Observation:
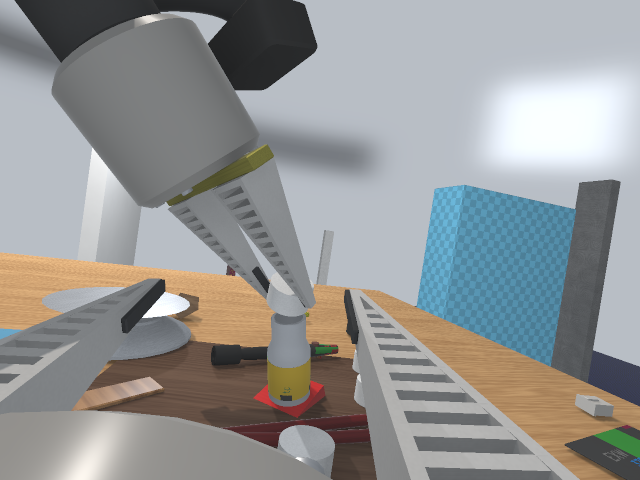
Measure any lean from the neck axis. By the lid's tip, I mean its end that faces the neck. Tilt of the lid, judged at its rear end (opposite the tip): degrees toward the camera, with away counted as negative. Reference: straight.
12°
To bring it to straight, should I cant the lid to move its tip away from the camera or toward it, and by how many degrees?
Tip toward the camera, 12°
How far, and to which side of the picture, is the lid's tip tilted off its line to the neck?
12° to the left
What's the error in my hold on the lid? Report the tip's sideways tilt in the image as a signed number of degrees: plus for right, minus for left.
-12°
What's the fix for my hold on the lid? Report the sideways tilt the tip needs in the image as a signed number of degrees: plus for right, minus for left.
12°
